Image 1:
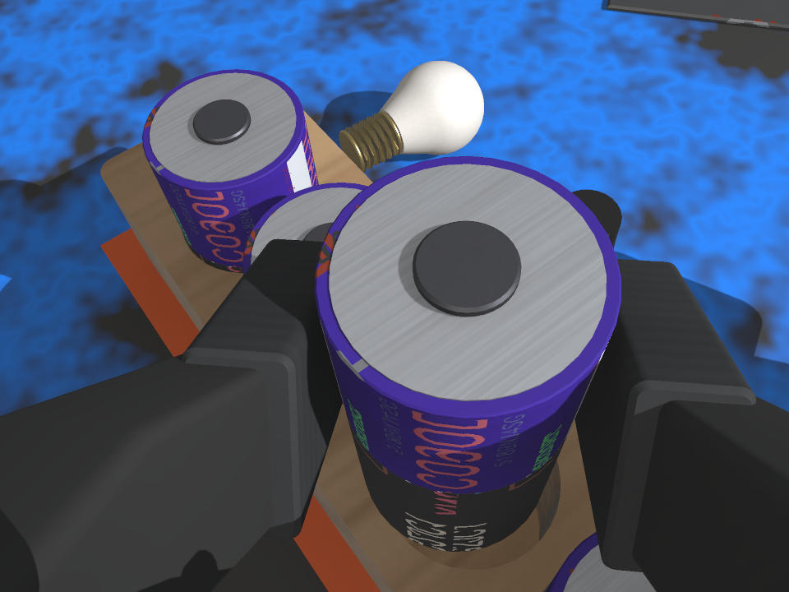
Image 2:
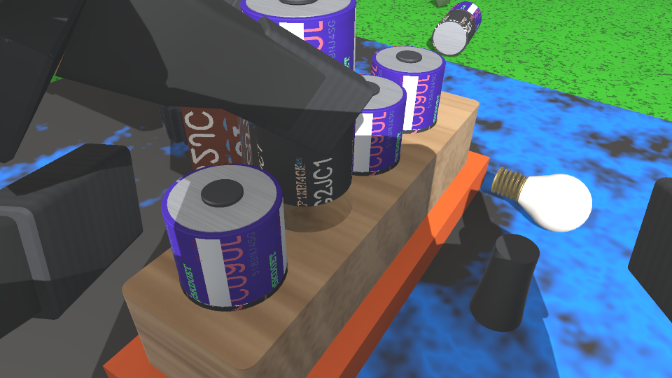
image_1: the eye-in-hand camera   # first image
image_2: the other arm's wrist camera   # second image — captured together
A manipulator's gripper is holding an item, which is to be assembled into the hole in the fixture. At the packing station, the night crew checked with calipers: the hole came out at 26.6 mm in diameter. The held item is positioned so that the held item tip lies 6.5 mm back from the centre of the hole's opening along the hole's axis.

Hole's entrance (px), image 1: [470, 476]
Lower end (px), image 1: [454, 457]
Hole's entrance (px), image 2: [307, 201]
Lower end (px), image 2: [307, 178]
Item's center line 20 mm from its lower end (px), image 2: [304, 117]
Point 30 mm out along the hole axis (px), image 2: [305, 110]
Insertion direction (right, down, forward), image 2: [-0.02, 0.79, 0.61]
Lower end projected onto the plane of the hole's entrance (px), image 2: [307, 196]
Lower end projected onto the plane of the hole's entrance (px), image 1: [453, 472]
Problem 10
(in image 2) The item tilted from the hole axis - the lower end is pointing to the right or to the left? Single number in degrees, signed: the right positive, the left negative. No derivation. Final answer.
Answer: 1.1
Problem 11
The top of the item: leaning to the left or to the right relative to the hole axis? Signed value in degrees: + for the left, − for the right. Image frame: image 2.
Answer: 1.1
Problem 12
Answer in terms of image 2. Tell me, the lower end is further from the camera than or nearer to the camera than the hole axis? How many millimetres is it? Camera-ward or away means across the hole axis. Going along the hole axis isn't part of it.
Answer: 2.6 mm further
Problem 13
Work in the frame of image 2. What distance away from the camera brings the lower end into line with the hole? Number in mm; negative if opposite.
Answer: -2.6
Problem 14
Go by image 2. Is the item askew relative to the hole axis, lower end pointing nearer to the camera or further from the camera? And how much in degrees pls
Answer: 0.4 degrees further
